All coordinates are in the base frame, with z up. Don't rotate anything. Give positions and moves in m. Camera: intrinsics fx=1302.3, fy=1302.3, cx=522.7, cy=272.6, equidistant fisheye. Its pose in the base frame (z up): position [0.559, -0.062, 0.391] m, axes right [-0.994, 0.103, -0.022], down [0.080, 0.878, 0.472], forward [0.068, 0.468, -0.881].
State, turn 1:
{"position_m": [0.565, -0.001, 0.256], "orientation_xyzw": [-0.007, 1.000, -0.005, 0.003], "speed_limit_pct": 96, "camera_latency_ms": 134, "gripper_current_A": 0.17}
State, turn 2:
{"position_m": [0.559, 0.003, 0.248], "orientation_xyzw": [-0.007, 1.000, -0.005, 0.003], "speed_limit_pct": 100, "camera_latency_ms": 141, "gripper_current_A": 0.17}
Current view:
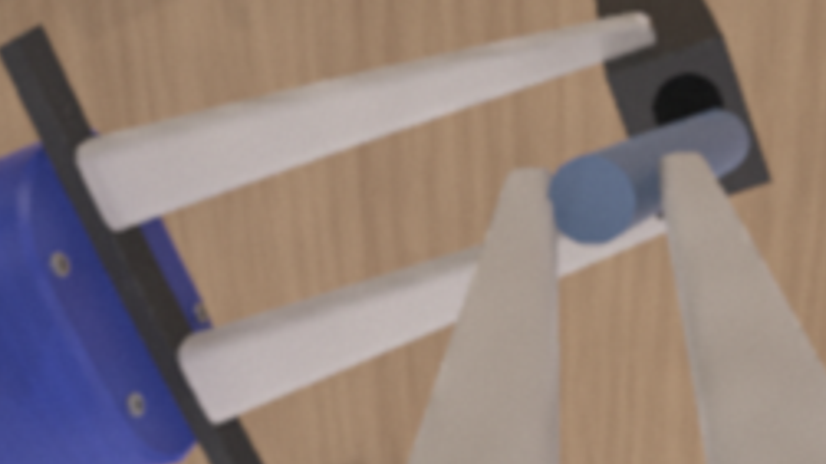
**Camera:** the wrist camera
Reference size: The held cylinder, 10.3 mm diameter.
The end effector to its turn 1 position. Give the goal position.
[0.565, -0.001, 0.256]

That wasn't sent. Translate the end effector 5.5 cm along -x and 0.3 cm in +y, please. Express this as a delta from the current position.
[-0.055, 0.003, 0.000]
